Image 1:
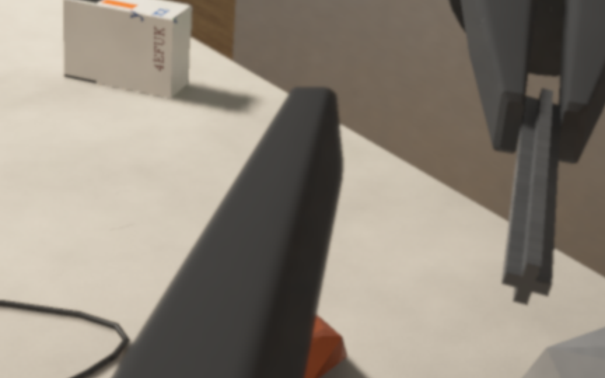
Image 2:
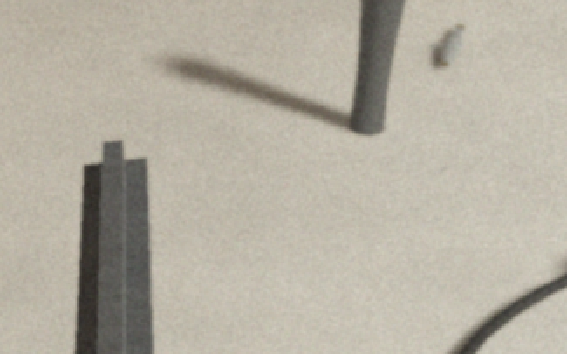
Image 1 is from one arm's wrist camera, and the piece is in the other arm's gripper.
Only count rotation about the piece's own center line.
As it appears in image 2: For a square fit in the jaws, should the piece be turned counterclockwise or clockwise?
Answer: Clockwise

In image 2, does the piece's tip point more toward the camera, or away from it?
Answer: Away

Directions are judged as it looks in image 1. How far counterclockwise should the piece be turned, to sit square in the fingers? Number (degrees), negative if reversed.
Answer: 7

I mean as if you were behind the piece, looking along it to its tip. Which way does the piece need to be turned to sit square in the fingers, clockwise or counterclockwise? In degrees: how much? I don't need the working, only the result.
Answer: Clockwise, 7°
